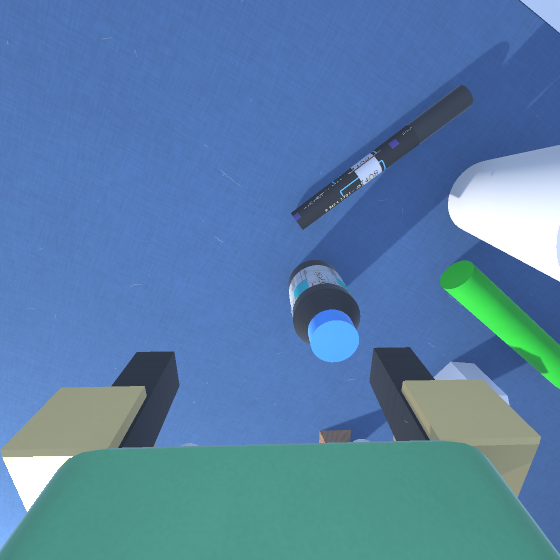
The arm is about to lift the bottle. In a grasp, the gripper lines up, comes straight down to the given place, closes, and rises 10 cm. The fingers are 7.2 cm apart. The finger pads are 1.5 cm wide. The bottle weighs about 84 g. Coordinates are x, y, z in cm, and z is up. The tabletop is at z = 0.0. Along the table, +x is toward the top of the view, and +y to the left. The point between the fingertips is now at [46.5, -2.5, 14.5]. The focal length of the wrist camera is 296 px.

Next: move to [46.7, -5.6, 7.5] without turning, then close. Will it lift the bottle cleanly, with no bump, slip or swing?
No
